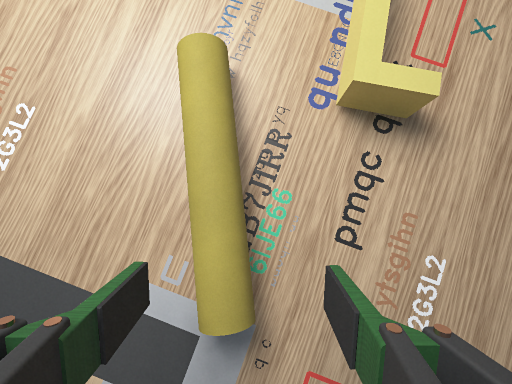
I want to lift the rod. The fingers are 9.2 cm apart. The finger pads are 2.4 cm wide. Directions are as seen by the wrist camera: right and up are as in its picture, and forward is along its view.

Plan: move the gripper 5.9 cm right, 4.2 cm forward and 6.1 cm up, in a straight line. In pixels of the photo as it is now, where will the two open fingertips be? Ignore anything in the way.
(260, 172) and (392, 175)

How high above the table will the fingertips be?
1.1 cm

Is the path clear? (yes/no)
no

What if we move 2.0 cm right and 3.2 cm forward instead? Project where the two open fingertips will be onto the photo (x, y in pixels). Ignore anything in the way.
(201, 265) and (342, 267)
